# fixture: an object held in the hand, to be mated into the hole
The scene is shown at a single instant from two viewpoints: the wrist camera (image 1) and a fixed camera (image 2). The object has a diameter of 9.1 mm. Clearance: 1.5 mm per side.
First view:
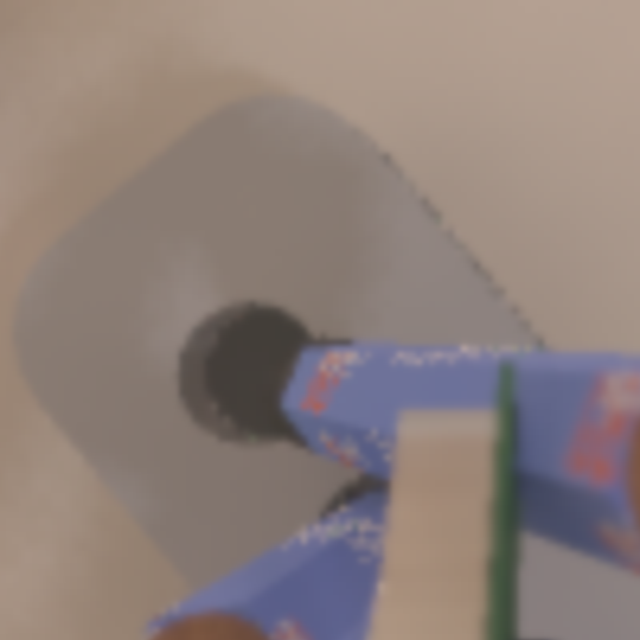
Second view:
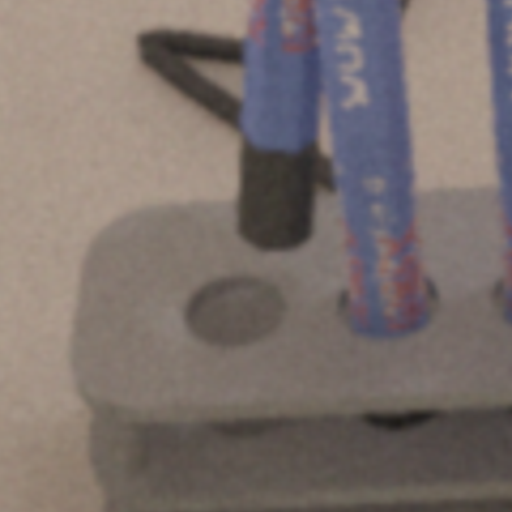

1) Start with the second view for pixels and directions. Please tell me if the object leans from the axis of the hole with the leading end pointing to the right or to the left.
left

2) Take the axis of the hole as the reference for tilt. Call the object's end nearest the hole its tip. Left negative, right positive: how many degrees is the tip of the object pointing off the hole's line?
-10°

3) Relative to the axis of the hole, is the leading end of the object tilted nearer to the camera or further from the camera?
nearer

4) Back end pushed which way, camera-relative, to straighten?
Toward the camera.

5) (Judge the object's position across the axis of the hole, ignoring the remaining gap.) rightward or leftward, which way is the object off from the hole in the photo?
rightward

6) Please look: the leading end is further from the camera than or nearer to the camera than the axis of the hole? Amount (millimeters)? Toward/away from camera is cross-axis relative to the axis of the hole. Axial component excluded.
3.2 mm further
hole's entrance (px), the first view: (249, 374)
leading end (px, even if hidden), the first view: (317, 393)
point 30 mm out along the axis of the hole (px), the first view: (195, 379)
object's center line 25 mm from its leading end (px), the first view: (358, 401)
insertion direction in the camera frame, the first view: [0.00, 0.06, 1.00]
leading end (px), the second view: (274, 236)
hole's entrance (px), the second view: (234, 310)
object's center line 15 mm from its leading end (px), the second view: (281, 126)
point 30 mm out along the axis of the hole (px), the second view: (203, 115)
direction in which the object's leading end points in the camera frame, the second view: [-0.08, 0.89, 0.45]
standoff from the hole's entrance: 7.8 mm
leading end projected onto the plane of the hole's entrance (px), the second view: (280, 284)
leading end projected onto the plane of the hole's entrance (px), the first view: (328, 391)
